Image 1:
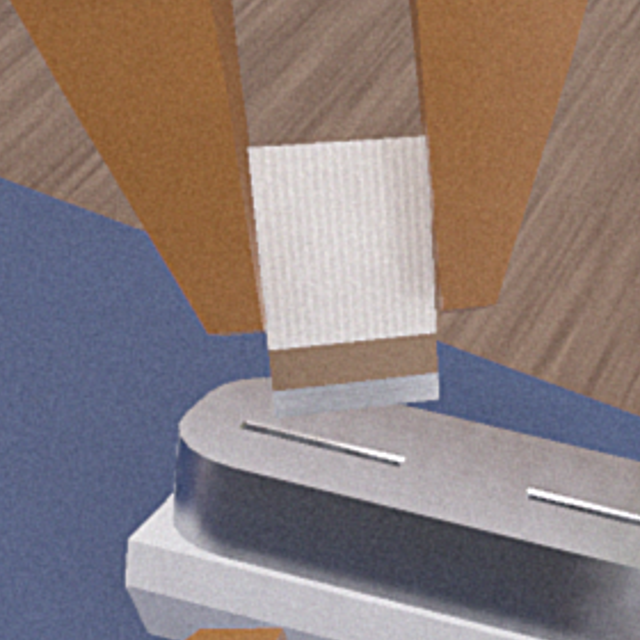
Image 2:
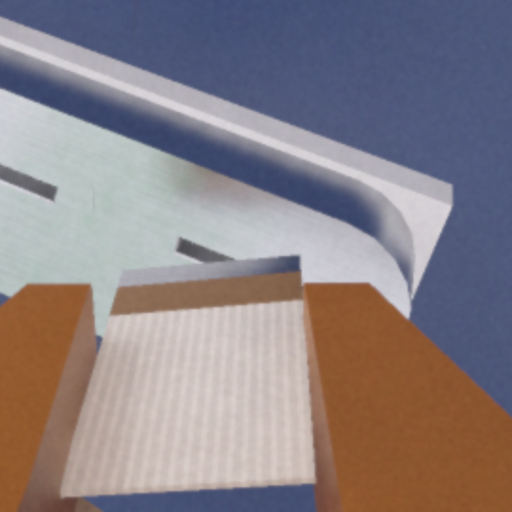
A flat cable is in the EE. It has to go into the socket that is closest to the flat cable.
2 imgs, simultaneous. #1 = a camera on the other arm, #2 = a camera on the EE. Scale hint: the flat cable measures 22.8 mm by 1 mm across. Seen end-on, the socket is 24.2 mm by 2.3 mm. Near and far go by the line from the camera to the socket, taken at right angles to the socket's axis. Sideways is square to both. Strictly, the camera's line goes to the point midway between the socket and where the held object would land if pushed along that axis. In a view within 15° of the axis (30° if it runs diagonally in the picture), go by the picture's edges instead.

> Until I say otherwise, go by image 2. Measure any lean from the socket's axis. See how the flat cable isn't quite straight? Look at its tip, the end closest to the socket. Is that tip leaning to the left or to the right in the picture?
Left
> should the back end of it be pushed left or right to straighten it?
left
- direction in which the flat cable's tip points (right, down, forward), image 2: [0.09, -0.29, 0.95]
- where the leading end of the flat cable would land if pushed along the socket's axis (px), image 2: (228, 232)
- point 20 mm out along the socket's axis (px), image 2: (222, 363)
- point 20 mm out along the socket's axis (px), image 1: (338, 317)
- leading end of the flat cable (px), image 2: (210, 266)
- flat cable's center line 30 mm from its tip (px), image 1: (342, 197)
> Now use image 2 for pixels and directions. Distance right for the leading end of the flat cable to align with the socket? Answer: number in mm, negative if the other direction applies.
6
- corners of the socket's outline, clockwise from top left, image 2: (179, 238), (344, 305), (338, 319), (175, 252)
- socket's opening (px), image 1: (321, 443)
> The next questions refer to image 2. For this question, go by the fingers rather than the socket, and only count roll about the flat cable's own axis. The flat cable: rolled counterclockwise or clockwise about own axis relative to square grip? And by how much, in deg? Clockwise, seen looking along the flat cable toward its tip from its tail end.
counterclockwise, 7 degrees
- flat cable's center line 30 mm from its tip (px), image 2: (191, 429)
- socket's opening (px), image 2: (258, 278)
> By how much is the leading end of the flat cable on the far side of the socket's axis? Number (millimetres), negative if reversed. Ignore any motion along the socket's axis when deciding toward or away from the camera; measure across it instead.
-4
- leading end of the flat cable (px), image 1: (358, 407)
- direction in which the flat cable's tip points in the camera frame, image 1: [0.02, 0.94, 0.35]
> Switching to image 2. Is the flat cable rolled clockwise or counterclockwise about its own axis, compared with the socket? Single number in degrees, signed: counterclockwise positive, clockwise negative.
24
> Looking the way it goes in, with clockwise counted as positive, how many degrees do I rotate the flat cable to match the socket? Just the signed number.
+24
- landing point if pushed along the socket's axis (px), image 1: (349, 467)
